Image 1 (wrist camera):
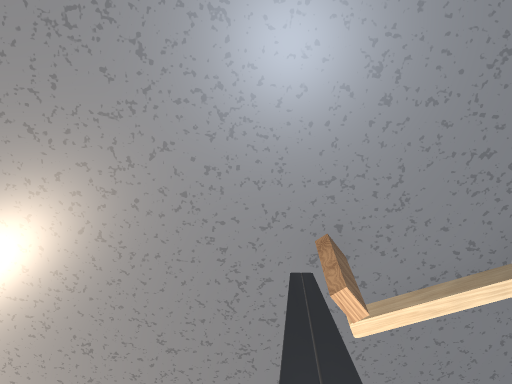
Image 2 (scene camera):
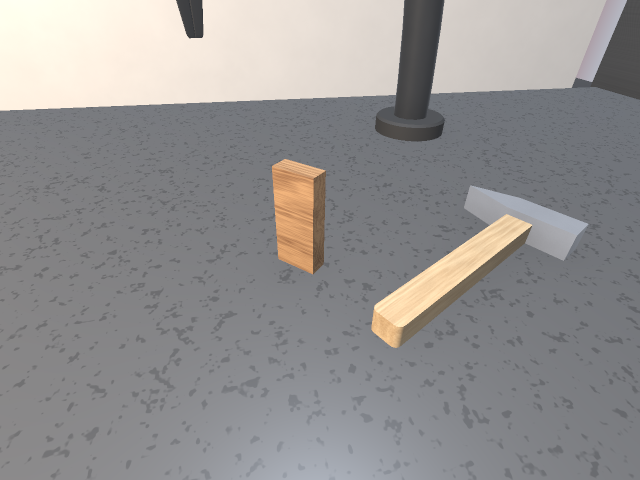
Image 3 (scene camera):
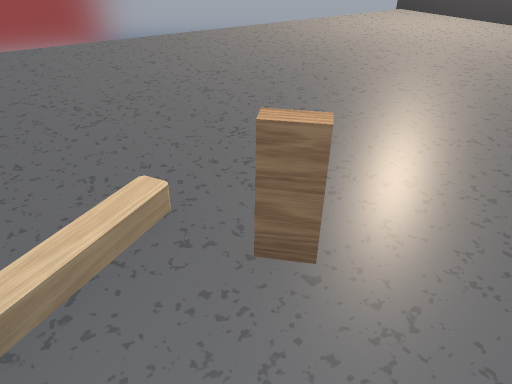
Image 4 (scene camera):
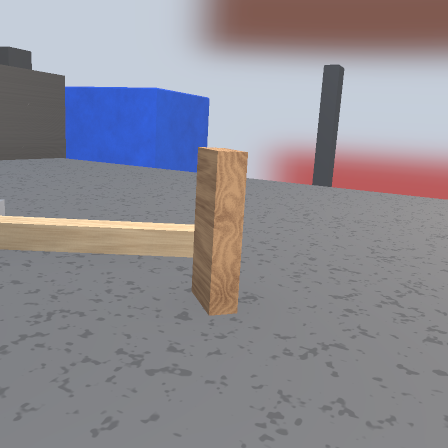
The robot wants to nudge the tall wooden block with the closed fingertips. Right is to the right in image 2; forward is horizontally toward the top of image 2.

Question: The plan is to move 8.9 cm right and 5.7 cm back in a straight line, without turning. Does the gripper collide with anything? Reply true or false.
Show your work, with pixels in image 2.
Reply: Path of the gripper's tip: (195, 37) to (346, 54)
Height above the table: 13.4 cm to 13.4 cm
Nothing is in the way.
Answer: false
